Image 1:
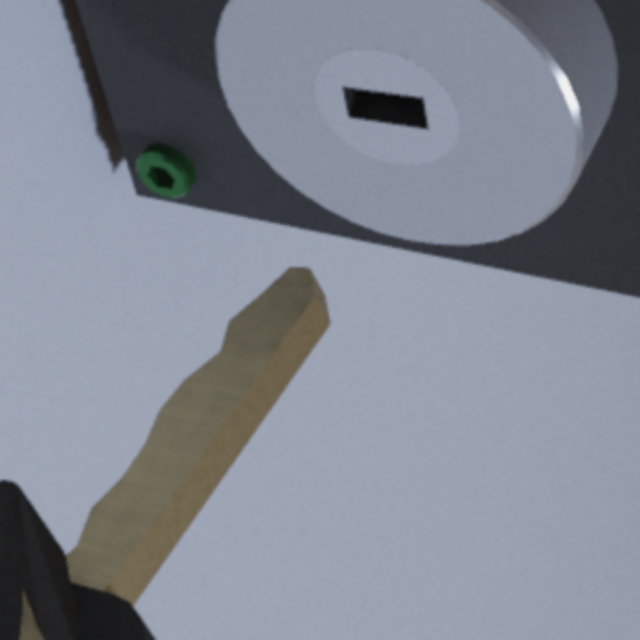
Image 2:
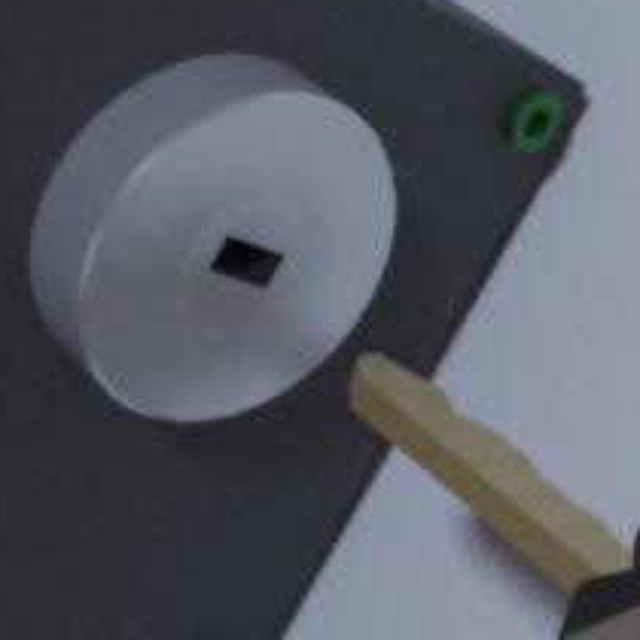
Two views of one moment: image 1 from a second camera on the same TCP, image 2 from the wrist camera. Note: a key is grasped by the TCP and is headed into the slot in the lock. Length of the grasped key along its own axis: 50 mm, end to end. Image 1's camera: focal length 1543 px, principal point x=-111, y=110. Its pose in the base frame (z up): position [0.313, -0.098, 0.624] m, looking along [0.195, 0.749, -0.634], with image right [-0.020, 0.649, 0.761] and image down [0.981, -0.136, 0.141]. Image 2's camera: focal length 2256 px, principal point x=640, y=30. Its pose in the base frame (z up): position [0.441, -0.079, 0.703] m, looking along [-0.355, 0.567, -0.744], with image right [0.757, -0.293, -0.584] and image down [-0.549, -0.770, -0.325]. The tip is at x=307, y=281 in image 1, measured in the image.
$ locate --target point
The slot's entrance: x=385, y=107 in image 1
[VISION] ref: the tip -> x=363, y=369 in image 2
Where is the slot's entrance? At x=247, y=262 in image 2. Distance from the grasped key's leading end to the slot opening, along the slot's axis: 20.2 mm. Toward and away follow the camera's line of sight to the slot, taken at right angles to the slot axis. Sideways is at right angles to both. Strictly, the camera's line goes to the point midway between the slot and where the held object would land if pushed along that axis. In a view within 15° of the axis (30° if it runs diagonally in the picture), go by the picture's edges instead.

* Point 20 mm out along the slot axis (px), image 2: x=380, y=375
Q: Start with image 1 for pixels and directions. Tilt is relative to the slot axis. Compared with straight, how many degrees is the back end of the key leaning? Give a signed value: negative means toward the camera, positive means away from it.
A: +2°
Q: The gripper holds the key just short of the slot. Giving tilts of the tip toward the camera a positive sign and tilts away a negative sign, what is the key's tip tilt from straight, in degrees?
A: +2°
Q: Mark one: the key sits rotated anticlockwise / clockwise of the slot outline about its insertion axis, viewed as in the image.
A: anticlockwise
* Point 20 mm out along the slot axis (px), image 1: x=281, y=272
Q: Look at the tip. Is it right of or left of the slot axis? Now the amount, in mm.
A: Right, 1.9 mm
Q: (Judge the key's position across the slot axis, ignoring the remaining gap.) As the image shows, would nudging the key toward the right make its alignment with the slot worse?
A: Yes
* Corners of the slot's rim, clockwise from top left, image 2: x=227, y=234, x=286, y=255, x=266, y=289, x=207, y=269
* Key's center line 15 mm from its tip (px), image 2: x=485, y=470
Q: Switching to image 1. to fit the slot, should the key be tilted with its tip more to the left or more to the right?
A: left
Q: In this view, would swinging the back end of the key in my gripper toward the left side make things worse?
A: Yes
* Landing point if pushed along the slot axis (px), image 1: x=411, y=111
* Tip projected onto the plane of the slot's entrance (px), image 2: x=228, y=255
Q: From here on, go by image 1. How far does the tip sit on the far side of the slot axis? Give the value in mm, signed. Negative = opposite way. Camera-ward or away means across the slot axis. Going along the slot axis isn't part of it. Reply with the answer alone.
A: -1.1
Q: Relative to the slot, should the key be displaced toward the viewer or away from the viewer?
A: Away from the viewer
